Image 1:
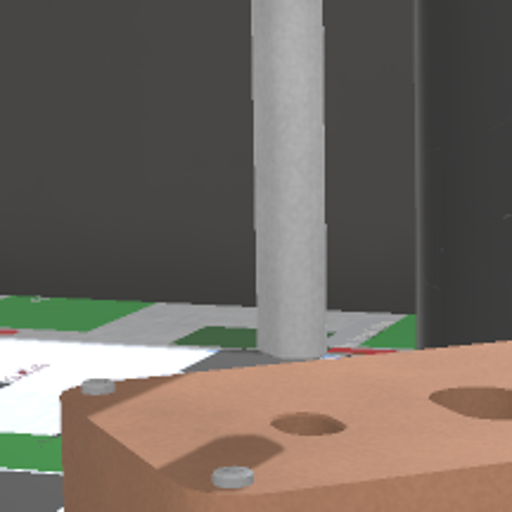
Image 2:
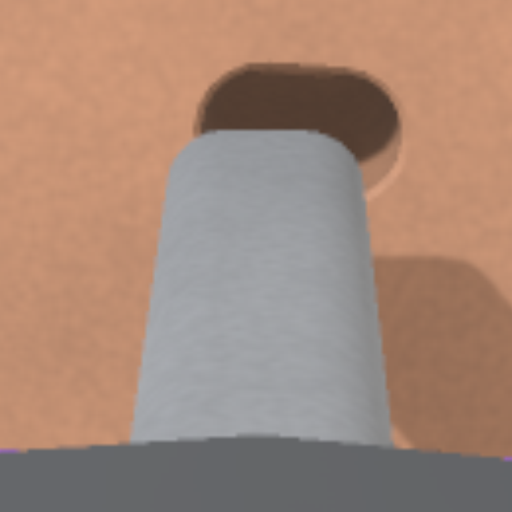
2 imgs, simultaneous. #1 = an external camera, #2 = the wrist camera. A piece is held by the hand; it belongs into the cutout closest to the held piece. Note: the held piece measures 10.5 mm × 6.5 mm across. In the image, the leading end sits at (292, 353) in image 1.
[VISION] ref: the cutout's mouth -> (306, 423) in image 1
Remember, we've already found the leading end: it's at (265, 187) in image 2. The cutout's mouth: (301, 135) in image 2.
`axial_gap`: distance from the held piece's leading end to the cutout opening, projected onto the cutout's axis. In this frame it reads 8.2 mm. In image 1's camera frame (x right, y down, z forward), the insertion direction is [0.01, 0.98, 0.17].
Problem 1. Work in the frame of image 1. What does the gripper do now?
Roll the piece 3 degrees clockwise, as seen from its rear end. Move the piece 1.6 mm to the right and 1.5 mm nearer to the camera. Then guide it straight in.
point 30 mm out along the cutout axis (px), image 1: (302, 171)
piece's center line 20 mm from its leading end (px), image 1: (289, 186)
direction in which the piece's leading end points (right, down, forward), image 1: [0.01, 0.98, 0.17]
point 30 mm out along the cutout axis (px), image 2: (307, 299)
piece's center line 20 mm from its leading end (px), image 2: (263, 303)
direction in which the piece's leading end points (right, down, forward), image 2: [0.01, -0.26, 0.96]
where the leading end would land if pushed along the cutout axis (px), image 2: (266, 148)
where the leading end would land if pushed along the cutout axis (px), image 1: (293, 421)
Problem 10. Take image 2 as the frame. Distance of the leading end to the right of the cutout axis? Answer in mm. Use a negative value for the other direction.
-2.0
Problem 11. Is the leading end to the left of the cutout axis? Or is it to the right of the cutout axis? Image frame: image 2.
left
